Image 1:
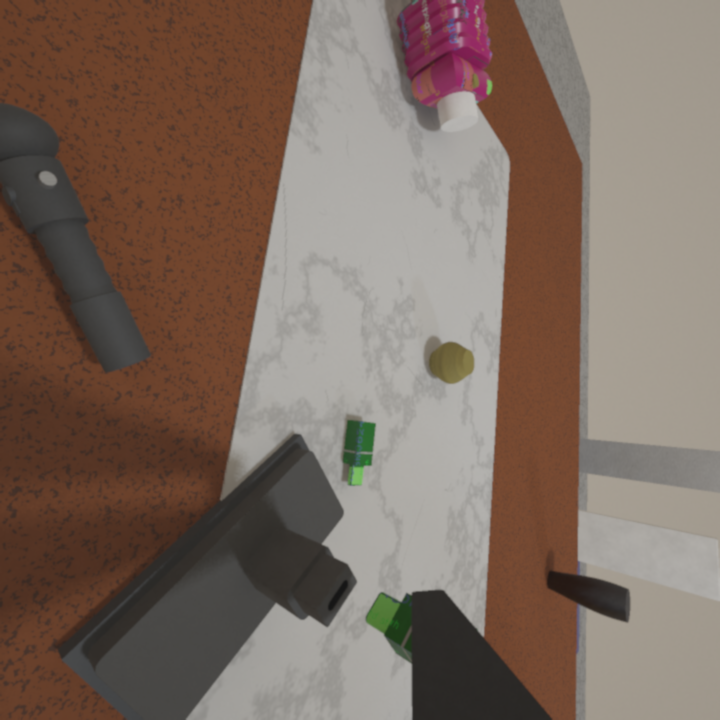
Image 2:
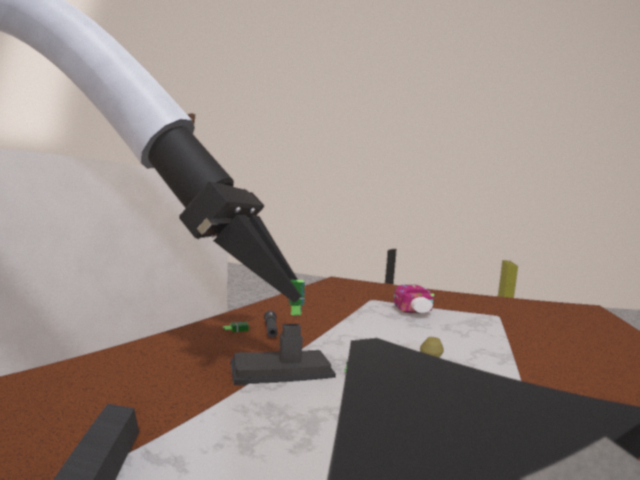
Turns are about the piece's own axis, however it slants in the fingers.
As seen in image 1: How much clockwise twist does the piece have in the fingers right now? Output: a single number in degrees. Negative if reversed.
-29
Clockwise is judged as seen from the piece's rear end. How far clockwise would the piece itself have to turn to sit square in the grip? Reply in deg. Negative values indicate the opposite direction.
29
